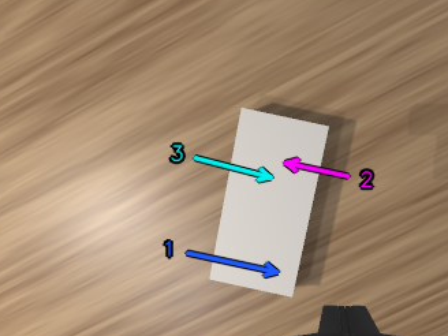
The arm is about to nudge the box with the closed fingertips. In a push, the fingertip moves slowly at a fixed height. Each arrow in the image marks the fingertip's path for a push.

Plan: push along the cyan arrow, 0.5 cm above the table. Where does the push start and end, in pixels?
From [195, 158] to [270, 177]

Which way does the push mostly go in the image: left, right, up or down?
right

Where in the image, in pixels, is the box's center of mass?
[269, 203]

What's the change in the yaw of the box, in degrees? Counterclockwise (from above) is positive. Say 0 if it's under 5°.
-25
